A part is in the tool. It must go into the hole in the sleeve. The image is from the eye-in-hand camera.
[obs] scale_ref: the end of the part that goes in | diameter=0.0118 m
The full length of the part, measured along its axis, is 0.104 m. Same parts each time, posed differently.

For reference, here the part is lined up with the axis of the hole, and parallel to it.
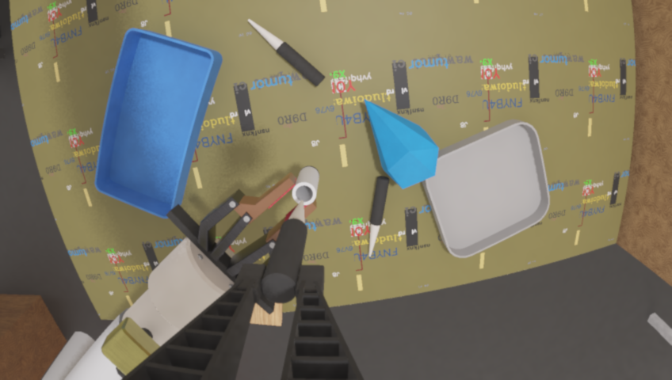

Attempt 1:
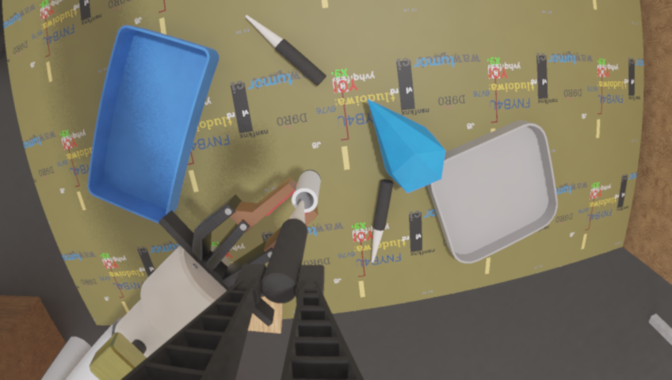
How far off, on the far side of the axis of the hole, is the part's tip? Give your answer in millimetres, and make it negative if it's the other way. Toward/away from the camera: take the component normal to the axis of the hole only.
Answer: +1.4
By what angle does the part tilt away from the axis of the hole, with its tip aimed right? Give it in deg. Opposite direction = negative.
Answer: 0
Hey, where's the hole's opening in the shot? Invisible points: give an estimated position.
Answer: (304, 200)

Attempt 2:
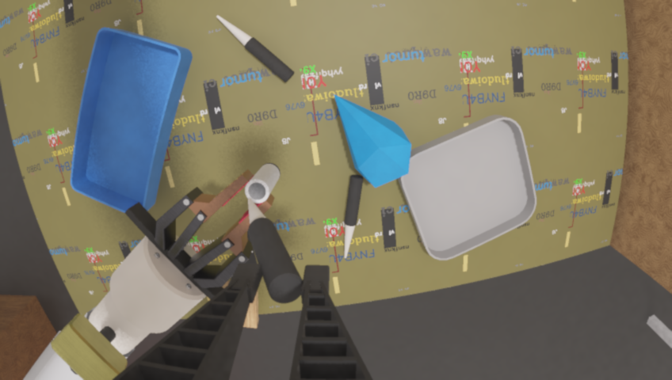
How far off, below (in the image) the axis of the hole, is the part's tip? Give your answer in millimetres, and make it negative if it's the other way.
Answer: +2.7
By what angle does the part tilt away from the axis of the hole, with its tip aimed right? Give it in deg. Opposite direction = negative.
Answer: -21
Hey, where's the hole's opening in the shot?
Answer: (257, 191)

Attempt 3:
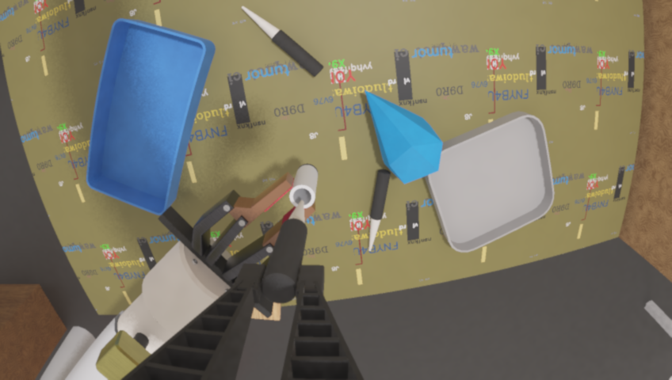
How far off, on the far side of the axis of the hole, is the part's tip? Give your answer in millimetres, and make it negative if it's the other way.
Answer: +2.1
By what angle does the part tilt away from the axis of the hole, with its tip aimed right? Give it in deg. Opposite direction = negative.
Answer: +1
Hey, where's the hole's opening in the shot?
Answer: (302, 196)

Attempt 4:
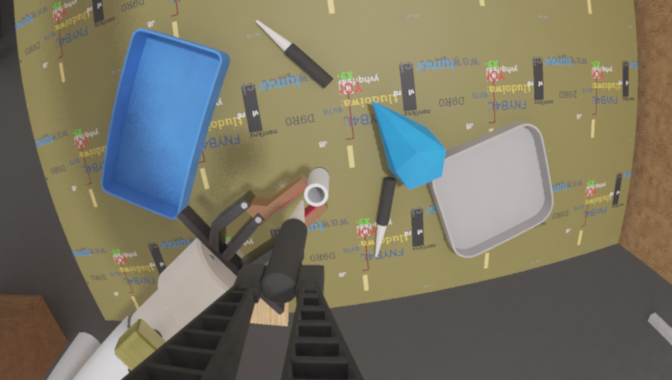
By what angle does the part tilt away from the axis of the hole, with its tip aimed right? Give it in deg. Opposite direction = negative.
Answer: 0
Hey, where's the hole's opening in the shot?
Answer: (316, 195)

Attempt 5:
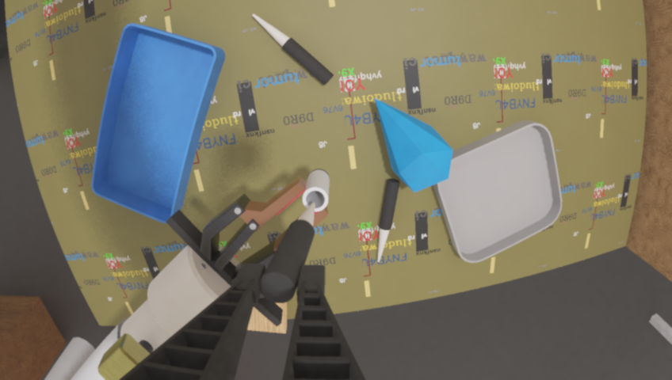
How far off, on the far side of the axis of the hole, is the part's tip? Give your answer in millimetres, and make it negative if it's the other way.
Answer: +3.3
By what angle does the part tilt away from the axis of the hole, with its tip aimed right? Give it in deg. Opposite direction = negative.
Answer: +5
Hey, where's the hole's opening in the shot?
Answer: (315, 199)
